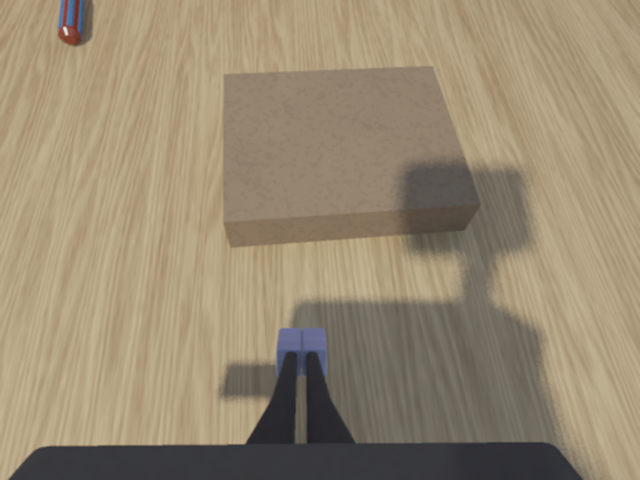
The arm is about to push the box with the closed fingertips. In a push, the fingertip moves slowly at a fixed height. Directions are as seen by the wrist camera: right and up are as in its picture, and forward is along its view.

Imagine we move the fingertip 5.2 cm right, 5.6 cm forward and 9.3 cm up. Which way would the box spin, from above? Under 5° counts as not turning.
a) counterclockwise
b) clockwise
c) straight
a

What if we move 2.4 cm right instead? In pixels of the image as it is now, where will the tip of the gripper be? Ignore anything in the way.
(362, 340)

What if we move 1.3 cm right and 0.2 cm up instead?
(335, 334)
